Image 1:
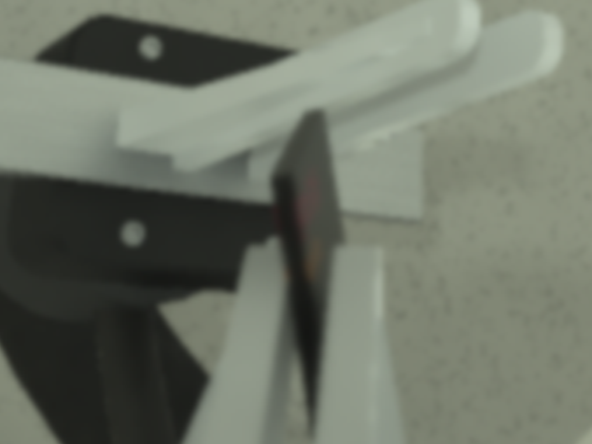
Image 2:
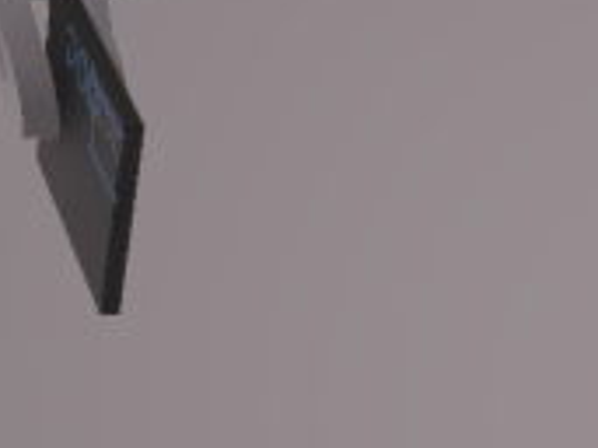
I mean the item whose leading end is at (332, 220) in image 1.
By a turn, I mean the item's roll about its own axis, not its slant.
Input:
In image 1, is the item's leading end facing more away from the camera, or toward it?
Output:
away

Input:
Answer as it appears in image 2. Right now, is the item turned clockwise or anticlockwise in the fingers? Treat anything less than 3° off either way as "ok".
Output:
clockwise

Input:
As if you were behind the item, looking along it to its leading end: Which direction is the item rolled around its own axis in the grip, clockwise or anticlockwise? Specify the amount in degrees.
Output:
anticlockwise, 9°
